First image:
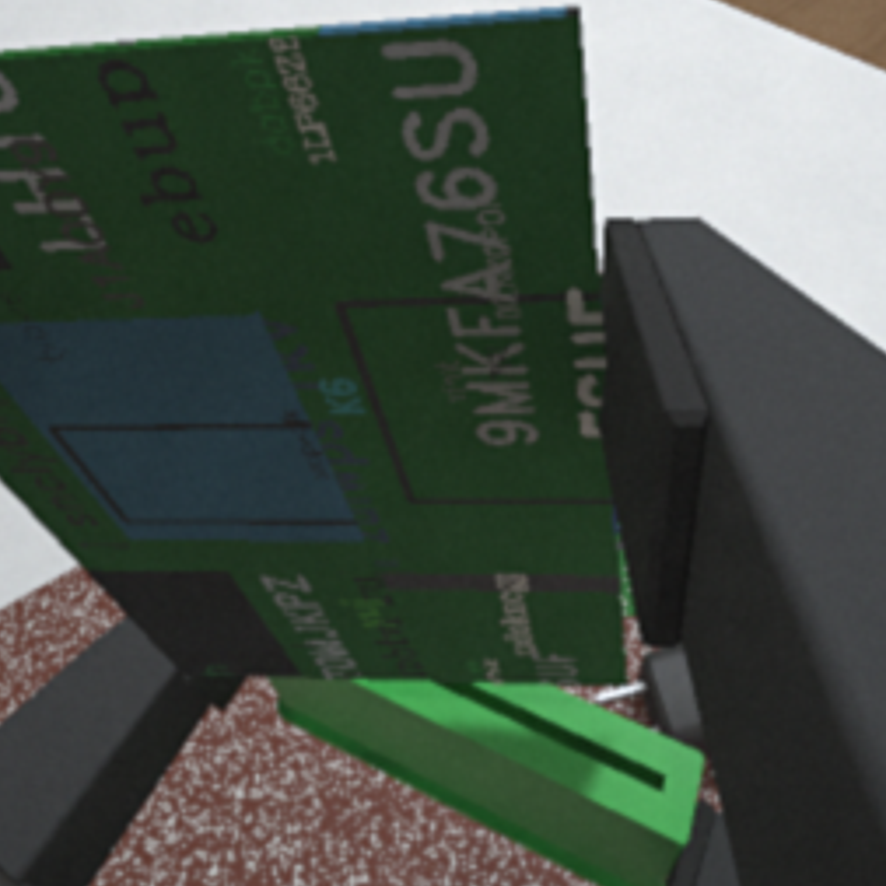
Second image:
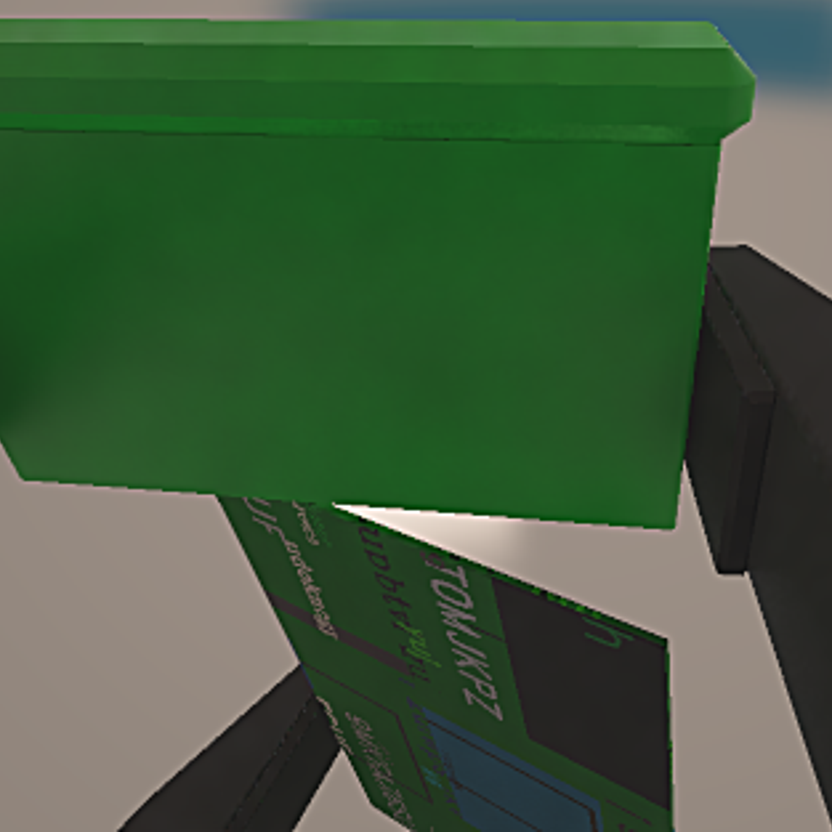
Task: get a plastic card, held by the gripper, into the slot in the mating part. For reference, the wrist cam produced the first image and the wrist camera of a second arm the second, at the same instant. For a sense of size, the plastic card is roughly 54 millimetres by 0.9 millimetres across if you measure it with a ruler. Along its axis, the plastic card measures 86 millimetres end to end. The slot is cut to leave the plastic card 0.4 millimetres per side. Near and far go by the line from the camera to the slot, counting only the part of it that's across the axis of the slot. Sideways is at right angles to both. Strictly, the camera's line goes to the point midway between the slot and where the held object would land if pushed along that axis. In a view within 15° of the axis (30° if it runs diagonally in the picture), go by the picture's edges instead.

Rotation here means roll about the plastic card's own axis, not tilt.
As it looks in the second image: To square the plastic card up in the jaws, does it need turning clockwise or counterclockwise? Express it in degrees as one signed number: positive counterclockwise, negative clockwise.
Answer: -5
